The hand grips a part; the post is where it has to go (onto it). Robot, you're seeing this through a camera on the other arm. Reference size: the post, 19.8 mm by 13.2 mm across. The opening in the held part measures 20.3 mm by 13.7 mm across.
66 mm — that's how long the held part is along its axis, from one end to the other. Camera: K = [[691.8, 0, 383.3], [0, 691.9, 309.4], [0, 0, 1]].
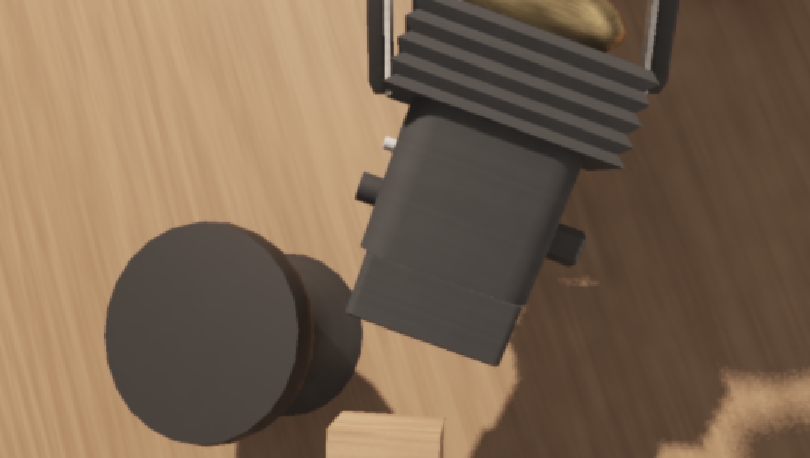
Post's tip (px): (388, 423)
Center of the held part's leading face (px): (420, 328)
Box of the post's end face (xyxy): [327, 410, 444, 437]
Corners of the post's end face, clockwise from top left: (342, 410), (444, 417), (439, 437), (327, 429)
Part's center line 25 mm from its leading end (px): (468, 201)
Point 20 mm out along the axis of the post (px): (391, 314)
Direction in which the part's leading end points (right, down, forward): [-0.33, 0.92, 0.18]
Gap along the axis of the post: 17 mm
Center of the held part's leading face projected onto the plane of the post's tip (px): (417, 416)
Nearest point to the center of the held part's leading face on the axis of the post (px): (390, 331)
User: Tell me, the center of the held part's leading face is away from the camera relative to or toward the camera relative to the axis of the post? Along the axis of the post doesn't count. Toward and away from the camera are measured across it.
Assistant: Away
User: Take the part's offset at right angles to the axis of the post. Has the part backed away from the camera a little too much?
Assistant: Yes
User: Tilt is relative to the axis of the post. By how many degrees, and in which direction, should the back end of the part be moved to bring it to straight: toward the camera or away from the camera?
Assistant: 4.4°, away from the camera
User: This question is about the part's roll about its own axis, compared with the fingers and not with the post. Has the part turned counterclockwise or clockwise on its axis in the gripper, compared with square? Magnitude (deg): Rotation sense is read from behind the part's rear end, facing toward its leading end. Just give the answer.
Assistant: 7.2° counterclockwise
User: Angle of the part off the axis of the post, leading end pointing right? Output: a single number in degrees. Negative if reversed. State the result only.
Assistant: -18.1
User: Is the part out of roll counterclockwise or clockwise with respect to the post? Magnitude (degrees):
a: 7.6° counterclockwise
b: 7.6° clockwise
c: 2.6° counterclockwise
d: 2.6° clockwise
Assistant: a
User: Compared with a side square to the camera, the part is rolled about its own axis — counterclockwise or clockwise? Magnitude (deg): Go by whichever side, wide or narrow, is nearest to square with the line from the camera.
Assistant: 5.3° counterclockwise
